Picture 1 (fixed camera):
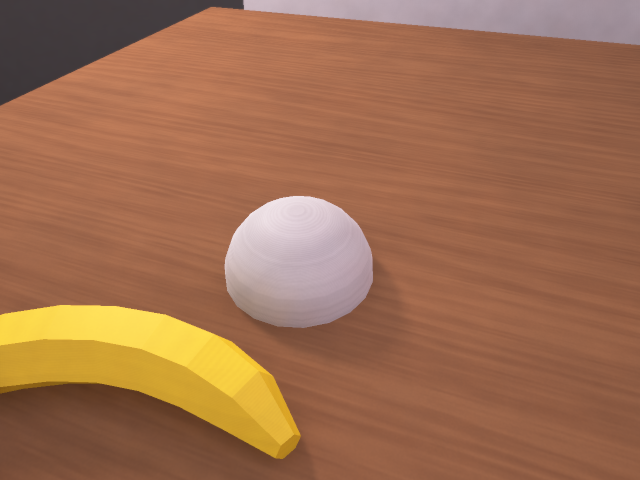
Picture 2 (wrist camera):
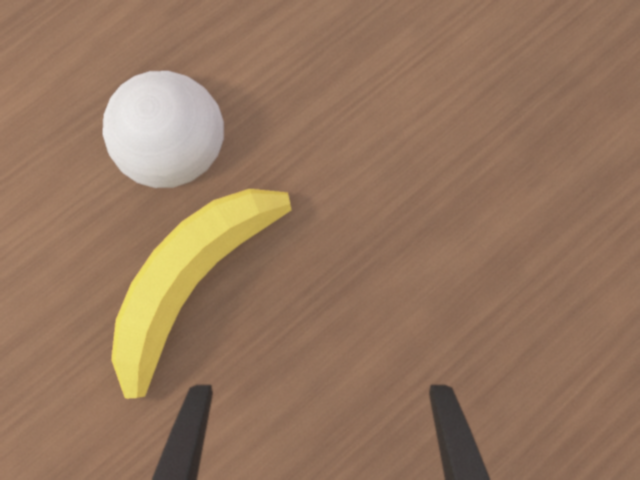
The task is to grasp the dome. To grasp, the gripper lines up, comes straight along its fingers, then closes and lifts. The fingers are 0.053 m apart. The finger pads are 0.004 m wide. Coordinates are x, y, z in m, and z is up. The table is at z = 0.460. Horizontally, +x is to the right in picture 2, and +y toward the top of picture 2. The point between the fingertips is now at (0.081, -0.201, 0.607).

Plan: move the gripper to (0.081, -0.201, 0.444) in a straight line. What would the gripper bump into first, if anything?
The table
